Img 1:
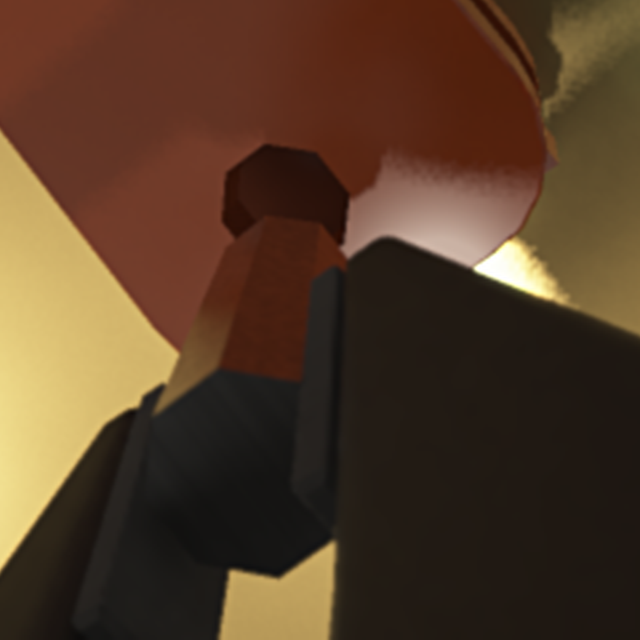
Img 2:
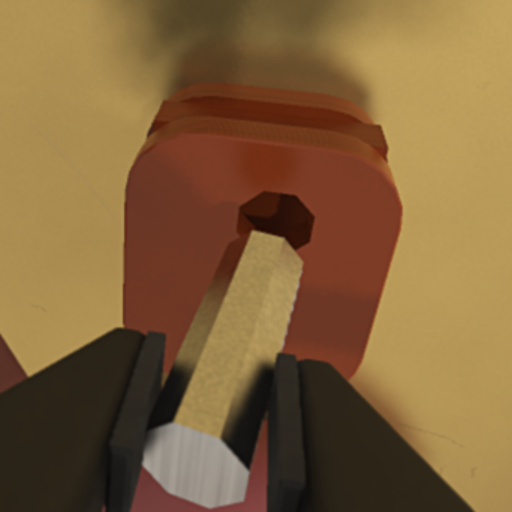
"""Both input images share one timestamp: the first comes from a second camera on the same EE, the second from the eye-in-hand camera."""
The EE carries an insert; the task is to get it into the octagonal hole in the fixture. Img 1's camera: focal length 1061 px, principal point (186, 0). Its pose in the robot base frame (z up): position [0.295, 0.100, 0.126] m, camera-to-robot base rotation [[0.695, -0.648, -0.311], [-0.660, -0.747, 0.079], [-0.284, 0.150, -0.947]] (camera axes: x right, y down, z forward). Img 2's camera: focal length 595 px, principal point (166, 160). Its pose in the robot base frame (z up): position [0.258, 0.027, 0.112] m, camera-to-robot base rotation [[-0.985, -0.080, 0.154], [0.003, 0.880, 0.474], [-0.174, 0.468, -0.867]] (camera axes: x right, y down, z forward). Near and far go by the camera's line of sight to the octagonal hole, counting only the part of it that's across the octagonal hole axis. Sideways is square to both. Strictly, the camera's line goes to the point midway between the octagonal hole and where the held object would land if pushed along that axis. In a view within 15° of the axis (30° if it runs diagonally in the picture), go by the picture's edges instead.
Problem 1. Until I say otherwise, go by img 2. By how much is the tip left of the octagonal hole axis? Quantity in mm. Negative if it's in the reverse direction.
2

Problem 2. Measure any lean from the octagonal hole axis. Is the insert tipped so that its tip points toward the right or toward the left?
Its tip points toward the right.

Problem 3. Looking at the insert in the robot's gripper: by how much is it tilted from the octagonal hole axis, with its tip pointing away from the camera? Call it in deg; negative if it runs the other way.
1

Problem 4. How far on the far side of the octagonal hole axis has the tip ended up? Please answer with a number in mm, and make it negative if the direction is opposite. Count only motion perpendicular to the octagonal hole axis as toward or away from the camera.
-3

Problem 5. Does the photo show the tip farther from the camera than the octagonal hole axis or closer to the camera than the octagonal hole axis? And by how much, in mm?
closer, 3 mm
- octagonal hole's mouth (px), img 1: (284, 208)
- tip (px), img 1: (286, 282)
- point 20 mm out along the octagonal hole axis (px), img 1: (237, 288)
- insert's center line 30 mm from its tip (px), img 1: (255, 435)
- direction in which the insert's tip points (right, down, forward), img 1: [0.15, -0.04, 0.99]
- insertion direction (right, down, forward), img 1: [0.28, -0.15, 0.95]
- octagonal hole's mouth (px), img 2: (274, 224)
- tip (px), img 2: (263, 265)
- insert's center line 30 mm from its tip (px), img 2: (205, 429)
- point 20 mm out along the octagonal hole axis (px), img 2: (272, 302)
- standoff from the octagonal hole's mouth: 15 mm
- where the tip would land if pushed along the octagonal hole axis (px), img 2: (266, 209)
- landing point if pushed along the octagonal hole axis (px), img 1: (316, 220)
